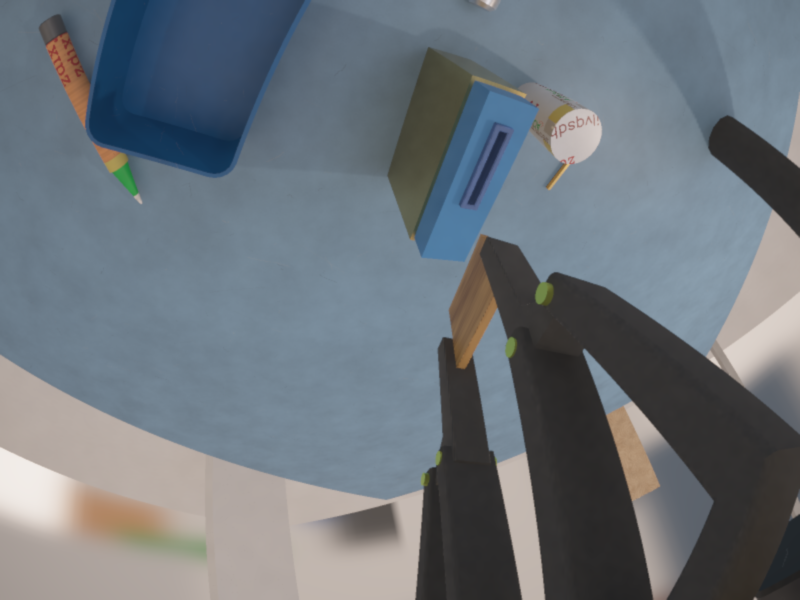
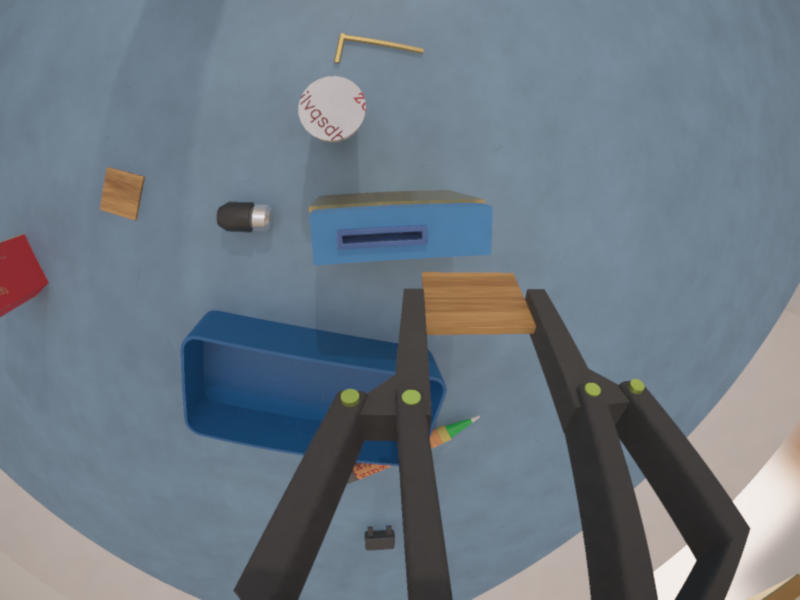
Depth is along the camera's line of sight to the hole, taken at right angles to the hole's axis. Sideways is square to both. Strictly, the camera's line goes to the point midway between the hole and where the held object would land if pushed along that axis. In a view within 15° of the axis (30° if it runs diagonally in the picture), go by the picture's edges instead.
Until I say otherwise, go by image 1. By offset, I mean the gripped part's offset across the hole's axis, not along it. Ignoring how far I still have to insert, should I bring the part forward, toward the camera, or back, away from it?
I should bring it forward.

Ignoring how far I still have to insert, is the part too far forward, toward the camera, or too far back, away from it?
It's too far back.

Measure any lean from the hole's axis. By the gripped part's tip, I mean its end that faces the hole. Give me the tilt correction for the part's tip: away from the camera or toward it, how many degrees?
Toward the camera, 17°

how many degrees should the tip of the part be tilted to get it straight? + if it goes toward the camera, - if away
+17°

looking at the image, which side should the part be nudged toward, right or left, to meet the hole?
right

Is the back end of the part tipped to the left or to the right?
left

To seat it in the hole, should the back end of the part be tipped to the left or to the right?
right
